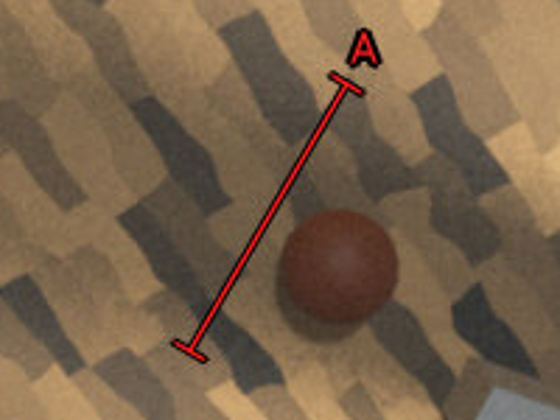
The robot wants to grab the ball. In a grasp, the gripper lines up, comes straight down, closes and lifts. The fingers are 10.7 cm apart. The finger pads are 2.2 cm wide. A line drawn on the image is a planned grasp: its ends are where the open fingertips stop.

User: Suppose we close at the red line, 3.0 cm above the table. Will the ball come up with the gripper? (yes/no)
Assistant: no
